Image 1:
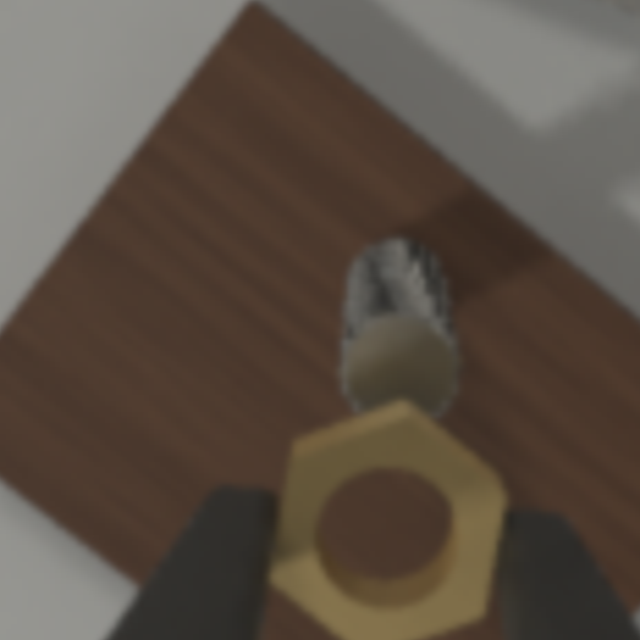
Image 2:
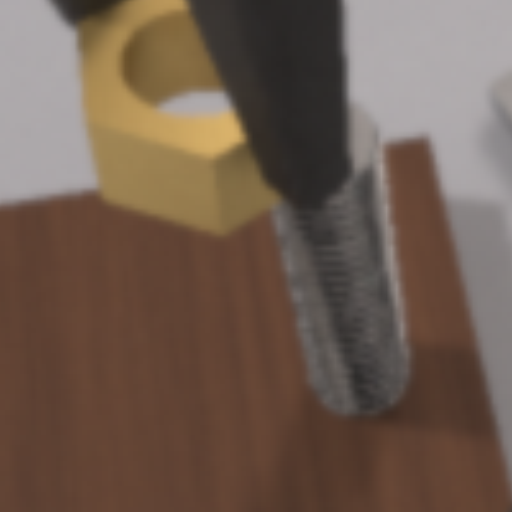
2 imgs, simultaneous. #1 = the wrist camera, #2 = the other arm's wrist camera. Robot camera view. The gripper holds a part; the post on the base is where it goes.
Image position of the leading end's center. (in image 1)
(385, 514)

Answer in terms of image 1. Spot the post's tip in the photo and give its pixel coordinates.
(400, 372)

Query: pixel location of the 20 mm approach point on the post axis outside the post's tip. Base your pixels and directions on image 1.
(403, 426)

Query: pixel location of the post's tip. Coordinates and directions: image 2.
(318, 138)

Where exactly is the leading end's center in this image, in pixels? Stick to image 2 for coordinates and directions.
(209, 142)

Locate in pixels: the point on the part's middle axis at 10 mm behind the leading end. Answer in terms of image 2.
(198, 62)

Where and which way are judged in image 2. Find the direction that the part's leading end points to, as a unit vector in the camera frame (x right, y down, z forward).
[-0.11, 0.57, 0.81]

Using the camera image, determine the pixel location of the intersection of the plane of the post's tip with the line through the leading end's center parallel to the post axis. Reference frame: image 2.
(225, 204)

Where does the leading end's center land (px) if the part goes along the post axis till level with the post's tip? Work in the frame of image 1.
(384, 485)

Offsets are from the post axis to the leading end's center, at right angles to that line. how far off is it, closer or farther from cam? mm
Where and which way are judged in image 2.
closer, 6 mm

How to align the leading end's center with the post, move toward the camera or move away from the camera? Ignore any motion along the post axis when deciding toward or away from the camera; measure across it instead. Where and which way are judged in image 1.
Toward

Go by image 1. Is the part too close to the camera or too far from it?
Too far

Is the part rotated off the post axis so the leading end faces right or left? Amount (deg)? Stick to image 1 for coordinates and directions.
Left, 1°
